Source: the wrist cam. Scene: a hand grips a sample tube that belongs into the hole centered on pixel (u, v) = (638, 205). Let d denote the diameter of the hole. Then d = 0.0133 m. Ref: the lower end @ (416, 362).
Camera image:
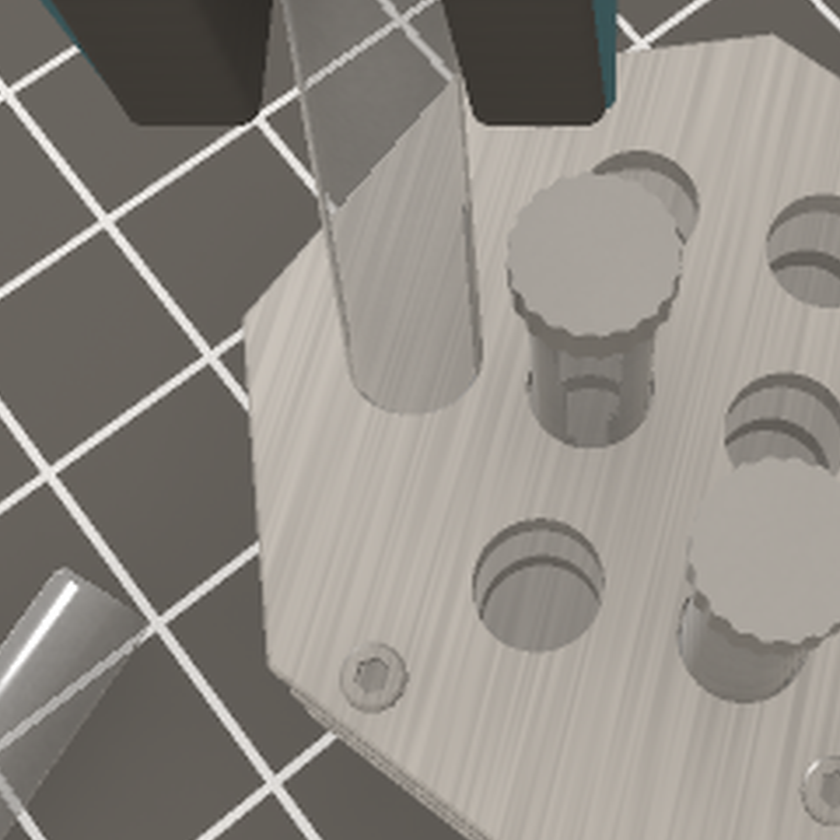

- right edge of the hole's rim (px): (699, 202)
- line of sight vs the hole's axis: 22 degrees
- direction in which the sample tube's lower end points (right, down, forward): [-0.05, 0.64, 0.77]
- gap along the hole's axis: 26 mm
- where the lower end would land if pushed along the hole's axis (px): (434, 437)
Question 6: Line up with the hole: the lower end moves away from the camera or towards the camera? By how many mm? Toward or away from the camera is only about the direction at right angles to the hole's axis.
away, 24 mm
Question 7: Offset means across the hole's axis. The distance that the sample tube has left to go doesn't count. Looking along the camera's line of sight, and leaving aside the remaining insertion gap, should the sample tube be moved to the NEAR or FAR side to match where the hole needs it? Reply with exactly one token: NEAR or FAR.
FAR
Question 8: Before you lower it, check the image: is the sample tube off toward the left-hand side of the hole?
Yes
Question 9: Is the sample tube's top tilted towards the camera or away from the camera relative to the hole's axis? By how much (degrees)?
away, 15 degrees
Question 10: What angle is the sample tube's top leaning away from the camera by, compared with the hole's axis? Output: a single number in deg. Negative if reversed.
15
